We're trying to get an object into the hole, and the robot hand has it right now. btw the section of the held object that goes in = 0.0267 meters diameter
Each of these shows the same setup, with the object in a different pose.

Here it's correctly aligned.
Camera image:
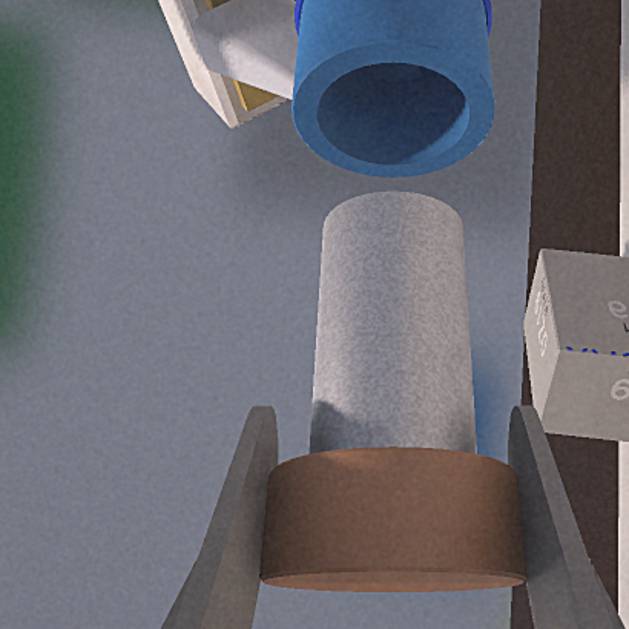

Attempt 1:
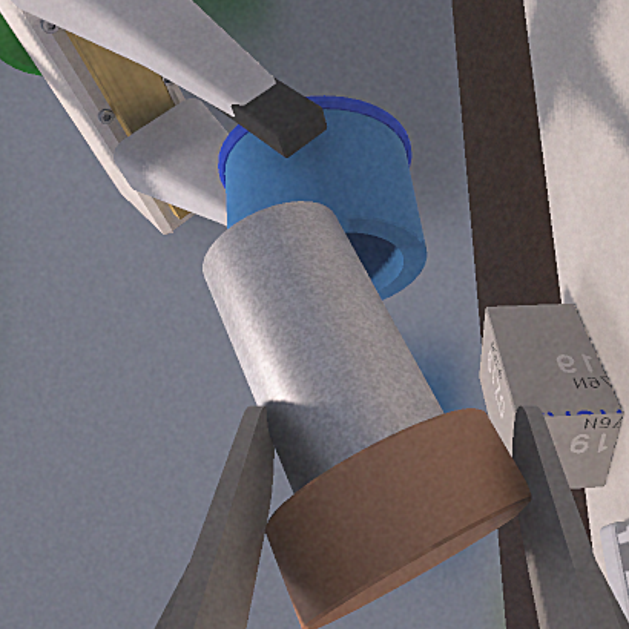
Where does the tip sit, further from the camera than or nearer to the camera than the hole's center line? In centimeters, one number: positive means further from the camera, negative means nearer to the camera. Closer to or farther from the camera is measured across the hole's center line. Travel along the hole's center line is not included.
-1.98
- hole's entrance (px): (330, 272)
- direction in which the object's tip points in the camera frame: [-0.45, -0.77, 0.45]
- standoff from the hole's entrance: 0.45 cm

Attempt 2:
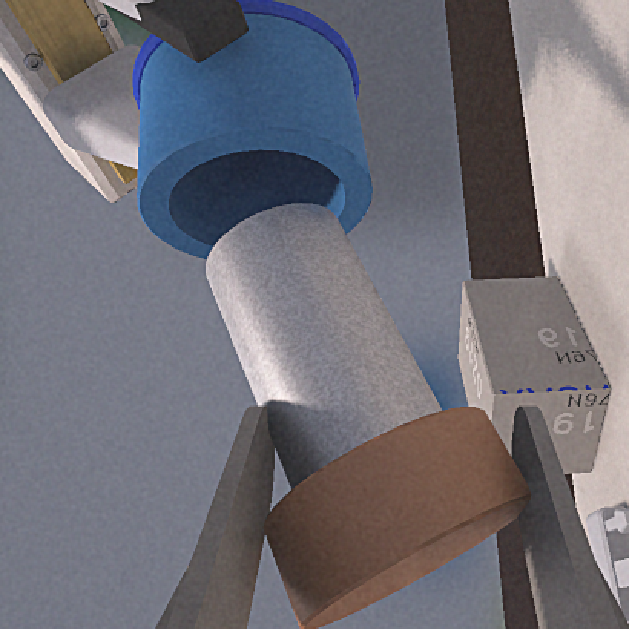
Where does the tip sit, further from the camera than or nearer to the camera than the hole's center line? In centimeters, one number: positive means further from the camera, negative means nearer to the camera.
0.54
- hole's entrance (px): (259, 205)
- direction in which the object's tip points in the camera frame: [-0.45, -0.76, 0.48]
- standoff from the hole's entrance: 0.68 cm

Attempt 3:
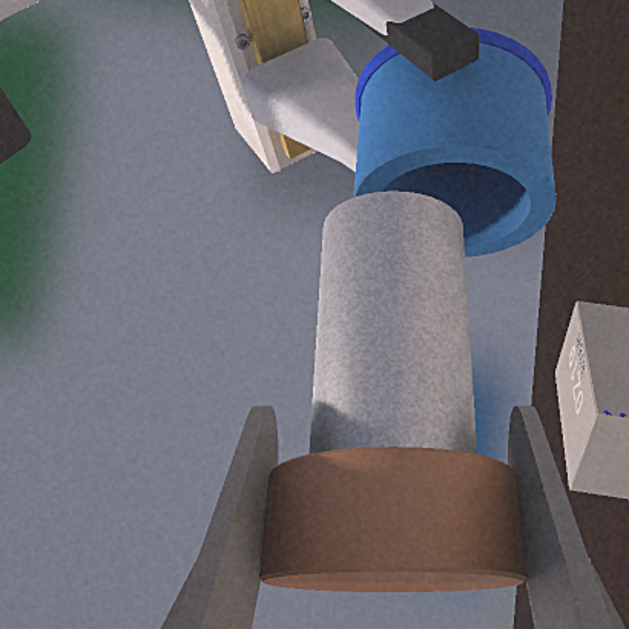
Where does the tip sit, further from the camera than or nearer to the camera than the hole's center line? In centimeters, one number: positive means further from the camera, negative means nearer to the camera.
-1.08
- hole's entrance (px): (453, 208)
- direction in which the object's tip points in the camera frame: [0.00, -0.86, 0.52]
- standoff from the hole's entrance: 1.26 cm

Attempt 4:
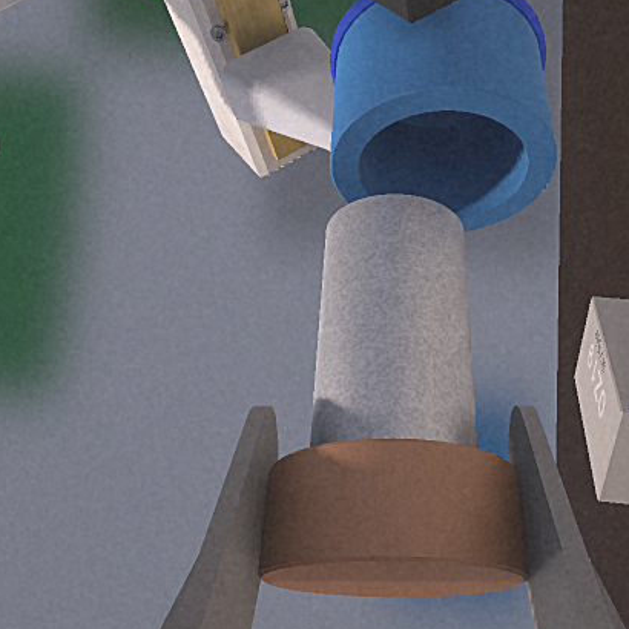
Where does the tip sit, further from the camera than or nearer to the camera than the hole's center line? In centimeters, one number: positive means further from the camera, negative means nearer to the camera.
0.81
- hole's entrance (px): (442, 171)
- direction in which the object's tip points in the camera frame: [0.01, -0.83, 0.56]
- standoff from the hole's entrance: 0.92 cm

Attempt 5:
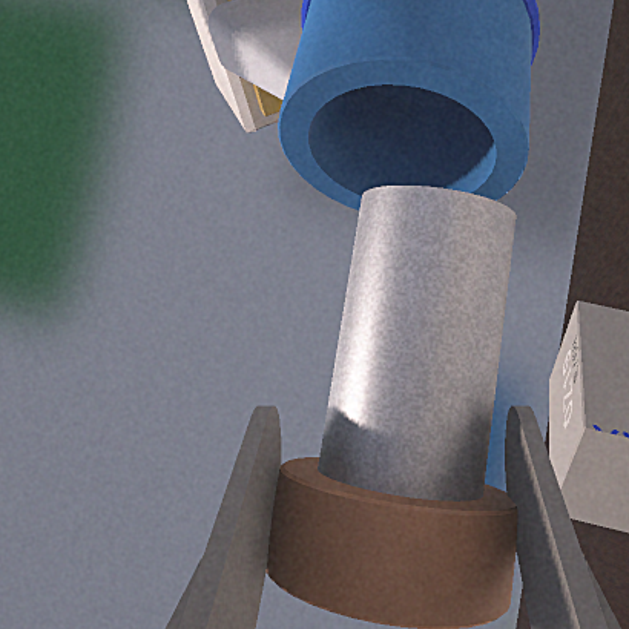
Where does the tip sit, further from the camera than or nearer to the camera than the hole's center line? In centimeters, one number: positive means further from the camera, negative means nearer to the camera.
0.50
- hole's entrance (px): (401, 152)
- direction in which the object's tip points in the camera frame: [0.15, -0.97, 0.18]
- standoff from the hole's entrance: 0.71 cm

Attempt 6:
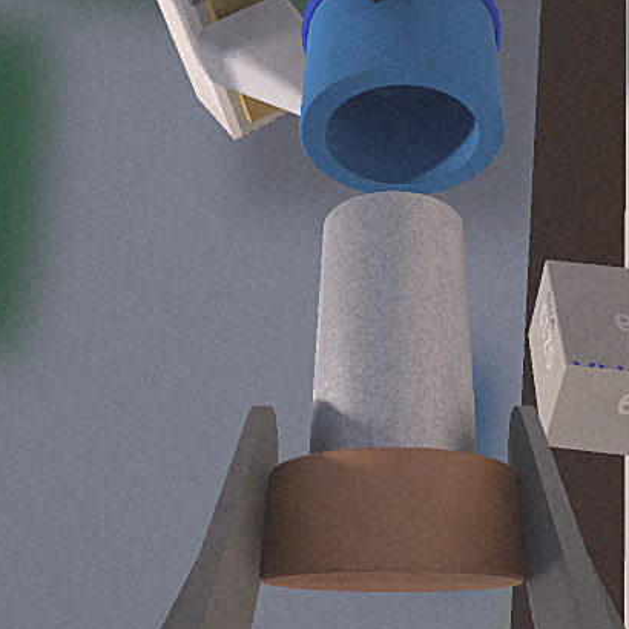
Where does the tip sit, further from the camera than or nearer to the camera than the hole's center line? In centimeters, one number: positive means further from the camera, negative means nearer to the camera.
-0.11
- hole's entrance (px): (401, 139)
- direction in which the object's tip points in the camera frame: [0.00, -0.86, 0.51]
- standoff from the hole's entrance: 2.34 cm
